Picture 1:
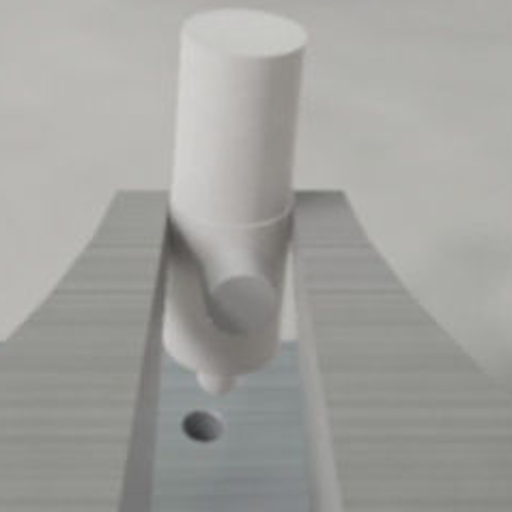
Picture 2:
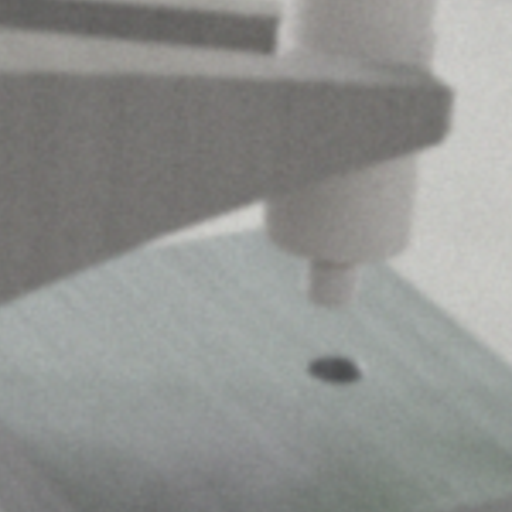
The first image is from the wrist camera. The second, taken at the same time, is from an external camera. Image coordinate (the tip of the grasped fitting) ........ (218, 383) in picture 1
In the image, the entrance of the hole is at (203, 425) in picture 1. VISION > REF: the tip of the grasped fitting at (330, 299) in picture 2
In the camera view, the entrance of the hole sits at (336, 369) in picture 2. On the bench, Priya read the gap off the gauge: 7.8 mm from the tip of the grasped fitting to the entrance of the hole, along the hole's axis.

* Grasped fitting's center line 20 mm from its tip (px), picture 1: (229, 227)
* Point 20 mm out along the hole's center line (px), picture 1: (220, 279)
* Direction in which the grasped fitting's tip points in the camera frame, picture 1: [-0.07, 0.94, 0.33]
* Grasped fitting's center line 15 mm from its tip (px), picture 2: (347, 137)
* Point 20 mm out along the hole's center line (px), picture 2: (362, 163)
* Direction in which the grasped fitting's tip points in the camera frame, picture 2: [0.01, 0.85, 0.53]
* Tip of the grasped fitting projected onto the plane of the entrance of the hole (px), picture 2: (320, 377)
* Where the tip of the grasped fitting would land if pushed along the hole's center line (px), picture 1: (211, 438)

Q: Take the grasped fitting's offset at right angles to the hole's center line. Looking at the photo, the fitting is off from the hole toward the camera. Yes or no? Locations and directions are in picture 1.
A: Yes

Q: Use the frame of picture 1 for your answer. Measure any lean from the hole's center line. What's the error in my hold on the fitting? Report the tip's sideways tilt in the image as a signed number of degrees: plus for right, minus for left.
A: 2°

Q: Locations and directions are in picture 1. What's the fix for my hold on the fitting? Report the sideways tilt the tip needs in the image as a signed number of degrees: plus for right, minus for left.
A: -2°
